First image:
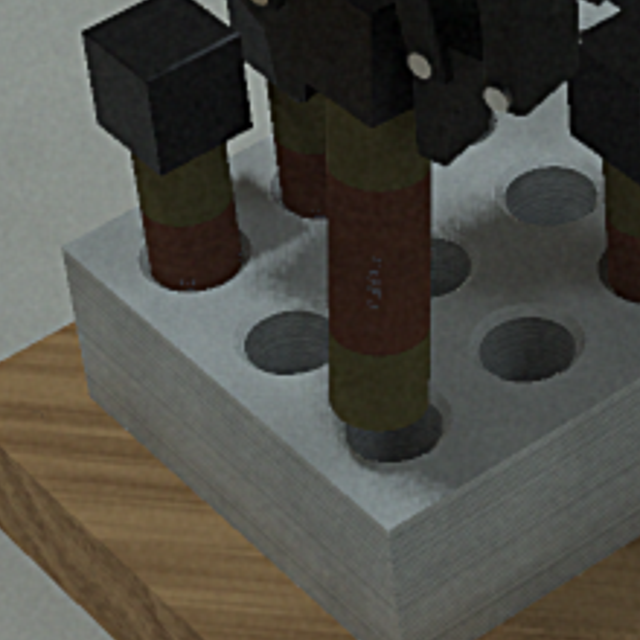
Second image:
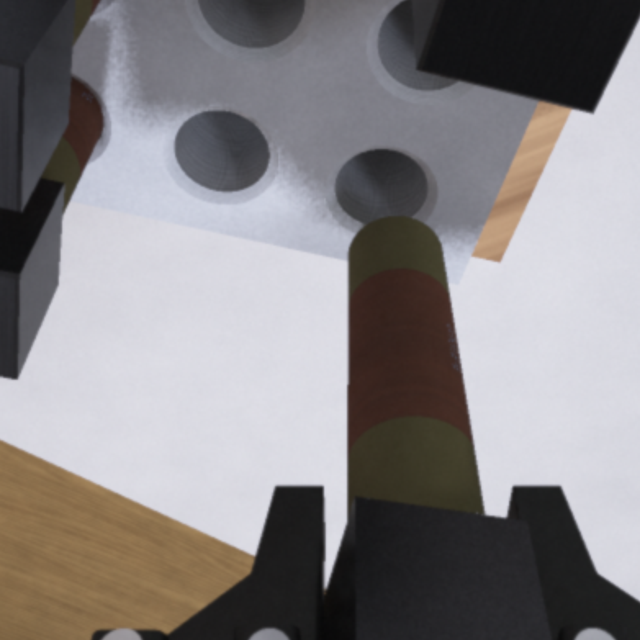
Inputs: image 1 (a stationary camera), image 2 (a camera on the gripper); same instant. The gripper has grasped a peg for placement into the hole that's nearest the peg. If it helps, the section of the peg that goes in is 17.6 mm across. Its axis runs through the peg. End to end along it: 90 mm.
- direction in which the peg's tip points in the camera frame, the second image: [0.00, -0.56, 0.83]
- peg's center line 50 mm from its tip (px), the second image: (410, 453)
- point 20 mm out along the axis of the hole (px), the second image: (381, 260)
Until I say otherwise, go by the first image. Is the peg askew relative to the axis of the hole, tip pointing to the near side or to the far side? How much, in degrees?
near side, 2.8°
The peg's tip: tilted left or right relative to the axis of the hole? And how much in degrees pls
left, 5.0°
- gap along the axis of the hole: 12 mm
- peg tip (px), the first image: (379, 398)
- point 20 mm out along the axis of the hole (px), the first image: (384, 338)
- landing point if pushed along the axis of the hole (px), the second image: (394, 220)
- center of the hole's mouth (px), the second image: (381, 194)
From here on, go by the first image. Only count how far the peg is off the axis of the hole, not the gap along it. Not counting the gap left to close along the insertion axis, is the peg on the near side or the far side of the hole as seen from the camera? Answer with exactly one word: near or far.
near
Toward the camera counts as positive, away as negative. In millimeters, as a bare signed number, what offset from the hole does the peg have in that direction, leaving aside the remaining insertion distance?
6
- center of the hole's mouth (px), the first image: (393, 421)
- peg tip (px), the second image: (395, 257)
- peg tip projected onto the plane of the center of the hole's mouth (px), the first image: (384, 446)
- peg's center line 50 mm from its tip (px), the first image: (379, 168)
